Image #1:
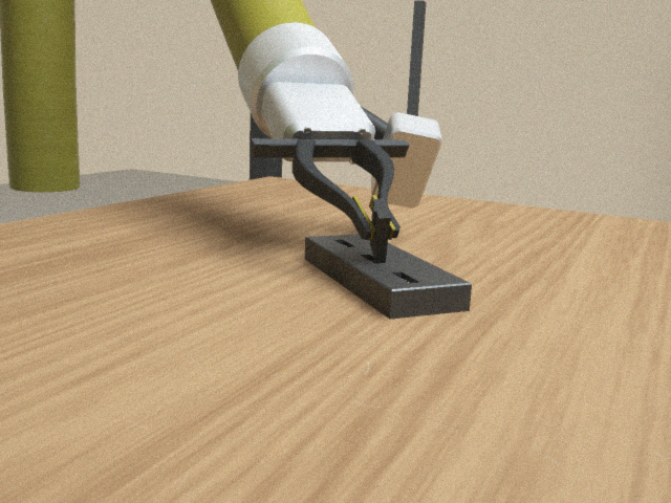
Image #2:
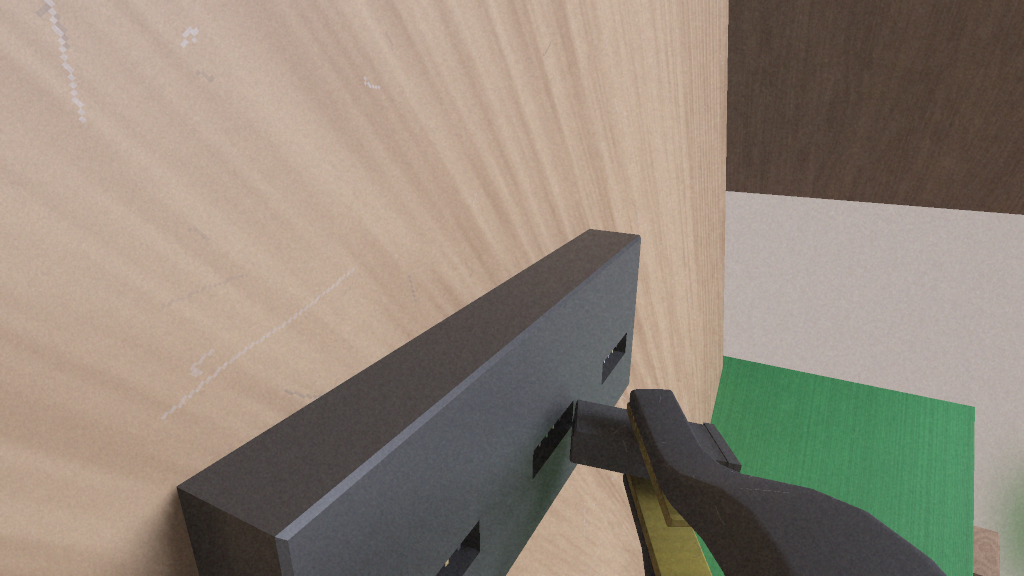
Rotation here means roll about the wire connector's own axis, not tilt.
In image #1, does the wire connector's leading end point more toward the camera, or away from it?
away
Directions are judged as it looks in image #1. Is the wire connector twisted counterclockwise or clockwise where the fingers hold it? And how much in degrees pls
clockwise, 15°
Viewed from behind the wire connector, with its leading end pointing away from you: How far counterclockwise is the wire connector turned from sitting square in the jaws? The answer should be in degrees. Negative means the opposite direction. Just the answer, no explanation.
-15
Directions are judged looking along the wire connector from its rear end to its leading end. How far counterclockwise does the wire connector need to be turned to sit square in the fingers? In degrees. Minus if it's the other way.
15
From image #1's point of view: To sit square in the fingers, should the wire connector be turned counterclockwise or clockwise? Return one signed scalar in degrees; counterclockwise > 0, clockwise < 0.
15
